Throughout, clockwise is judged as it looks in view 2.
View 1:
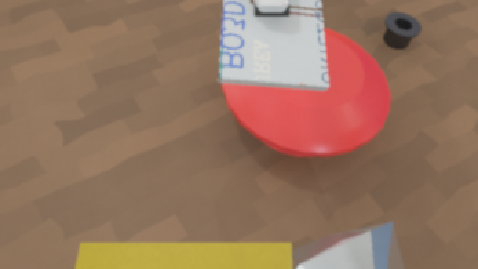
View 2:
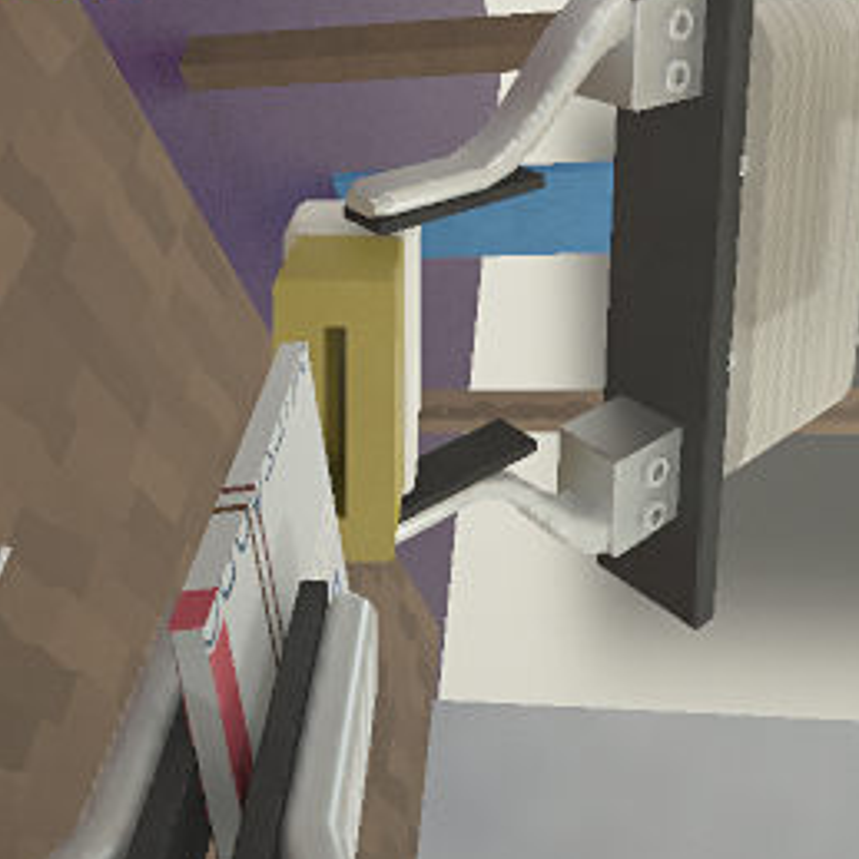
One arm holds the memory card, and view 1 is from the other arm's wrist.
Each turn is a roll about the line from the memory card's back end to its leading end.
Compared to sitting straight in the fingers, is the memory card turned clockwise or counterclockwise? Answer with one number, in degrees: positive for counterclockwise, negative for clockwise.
8.6
